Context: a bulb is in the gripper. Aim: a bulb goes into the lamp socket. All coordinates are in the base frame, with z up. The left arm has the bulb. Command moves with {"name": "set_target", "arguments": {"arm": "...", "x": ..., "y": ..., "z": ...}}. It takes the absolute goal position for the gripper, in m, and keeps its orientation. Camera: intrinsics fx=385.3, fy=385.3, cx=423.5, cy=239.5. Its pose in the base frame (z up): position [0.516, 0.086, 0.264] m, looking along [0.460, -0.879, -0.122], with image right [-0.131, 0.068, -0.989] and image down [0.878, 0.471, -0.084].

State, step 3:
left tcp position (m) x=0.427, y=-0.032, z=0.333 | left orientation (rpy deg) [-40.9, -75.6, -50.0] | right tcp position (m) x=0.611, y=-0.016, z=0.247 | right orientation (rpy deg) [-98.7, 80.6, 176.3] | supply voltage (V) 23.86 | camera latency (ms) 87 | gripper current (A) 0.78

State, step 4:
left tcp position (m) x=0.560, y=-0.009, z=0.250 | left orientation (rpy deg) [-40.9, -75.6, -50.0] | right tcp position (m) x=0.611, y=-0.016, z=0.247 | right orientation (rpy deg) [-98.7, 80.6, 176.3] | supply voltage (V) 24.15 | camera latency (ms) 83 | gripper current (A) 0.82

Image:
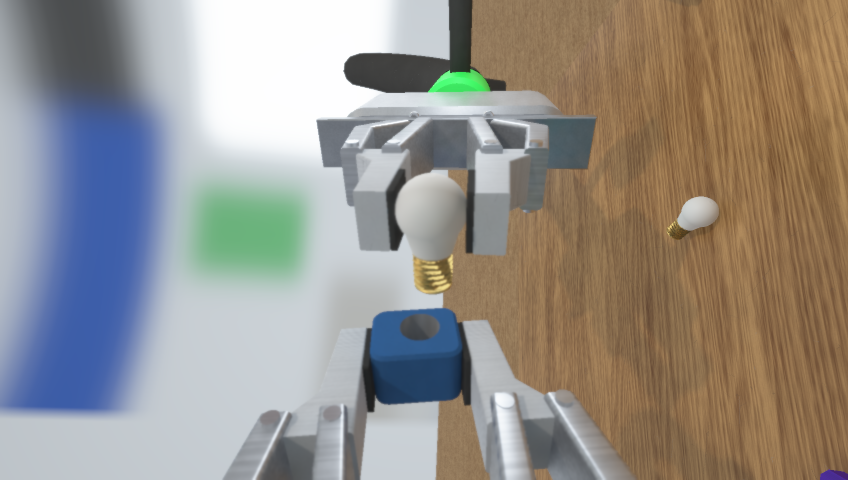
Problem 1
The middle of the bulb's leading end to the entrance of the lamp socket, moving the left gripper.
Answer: {"name": "set_target", "arguments": {"arm": "left", "x": 0.577, "y": -0.009, "z": 0.252}}

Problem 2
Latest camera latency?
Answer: 83 ms

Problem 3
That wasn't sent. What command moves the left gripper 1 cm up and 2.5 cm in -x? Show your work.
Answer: Now at x=0.560, y=-0.009, z=0.250
Move by x=-0.025, y=0.000, z=0.010
x: 0.560 - 0.025 = 0.535
y: -0.009 + 0.000 = -0.009
z: 0.250 + 0.010 = 0.260
Answer: {"name": "set_target", "arguments": {"arm": "left", "x": 0.535, "y": -0.009, "z": 0.260}}
